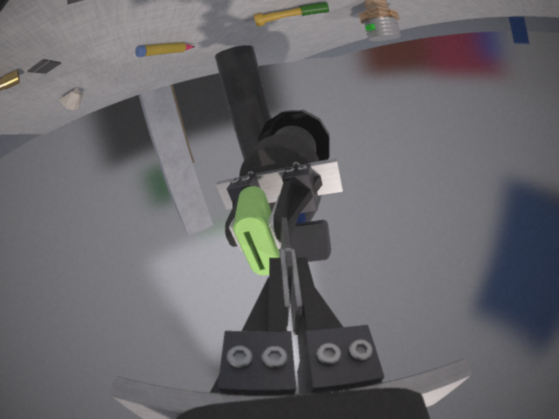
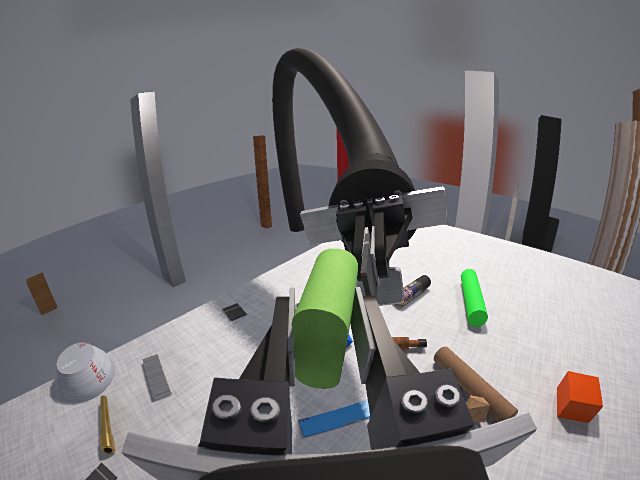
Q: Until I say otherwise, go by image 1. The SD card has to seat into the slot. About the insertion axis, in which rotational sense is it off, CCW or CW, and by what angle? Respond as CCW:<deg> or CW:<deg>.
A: CW:17

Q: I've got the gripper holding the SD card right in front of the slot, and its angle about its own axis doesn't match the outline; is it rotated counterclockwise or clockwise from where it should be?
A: It's rotated 17° clockwise from where it should be.

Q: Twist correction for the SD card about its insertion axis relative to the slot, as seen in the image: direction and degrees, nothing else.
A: counterclockwise 17°

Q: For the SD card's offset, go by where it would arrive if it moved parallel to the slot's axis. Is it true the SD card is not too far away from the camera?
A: Yes

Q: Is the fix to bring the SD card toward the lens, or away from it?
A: Away from the lens, 7.4 mm.

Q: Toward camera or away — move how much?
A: 7.4 mm away from the camera.

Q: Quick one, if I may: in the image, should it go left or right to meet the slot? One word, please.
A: left
